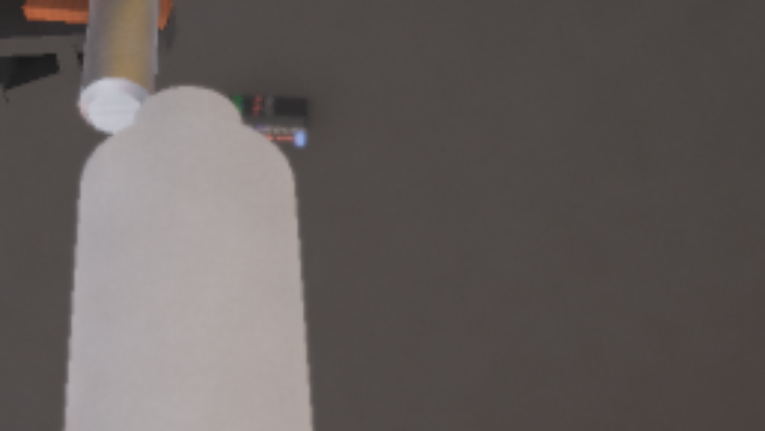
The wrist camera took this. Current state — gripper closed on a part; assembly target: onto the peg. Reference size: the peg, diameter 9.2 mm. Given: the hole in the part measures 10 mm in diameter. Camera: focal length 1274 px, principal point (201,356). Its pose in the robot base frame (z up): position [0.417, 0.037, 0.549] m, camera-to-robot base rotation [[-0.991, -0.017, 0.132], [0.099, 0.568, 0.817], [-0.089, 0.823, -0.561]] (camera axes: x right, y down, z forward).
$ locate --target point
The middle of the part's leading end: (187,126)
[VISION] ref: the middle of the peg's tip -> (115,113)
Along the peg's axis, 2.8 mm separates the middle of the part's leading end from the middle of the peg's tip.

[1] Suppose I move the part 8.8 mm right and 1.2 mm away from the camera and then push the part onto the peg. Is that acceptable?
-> No. That move goes the wrong way. Shift the part 8.8 mm left and 1.2 mm away from the camera. Then guide it straight on.

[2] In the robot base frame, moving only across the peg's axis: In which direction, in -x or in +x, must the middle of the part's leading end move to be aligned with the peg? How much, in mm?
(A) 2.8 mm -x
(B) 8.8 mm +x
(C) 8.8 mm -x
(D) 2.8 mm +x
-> B

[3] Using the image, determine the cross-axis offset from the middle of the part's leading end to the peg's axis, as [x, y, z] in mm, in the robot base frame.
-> [8.8, -0.3, 0.7]

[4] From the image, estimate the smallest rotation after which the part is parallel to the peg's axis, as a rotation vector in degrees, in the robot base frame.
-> [0, 1, 0]

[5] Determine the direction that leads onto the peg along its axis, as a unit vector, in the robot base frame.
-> [0.08, 0.03, -1.00]

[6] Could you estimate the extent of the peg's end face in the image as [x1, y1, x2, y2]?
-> [88, 92, 143, 133]

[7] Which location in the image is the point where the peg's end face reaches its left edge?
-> (88,111)

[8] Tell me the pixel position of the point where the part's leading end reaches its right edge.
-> (242,129)

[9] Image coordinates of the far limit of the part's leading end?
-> (184,165)

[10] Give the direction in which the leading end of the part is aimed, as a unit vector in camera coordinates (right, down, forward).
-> [-0.01, -0.81, 0.59]

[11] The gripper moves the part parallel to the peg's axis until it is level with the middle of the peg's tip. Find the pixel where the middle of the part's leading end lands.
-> (187,110)
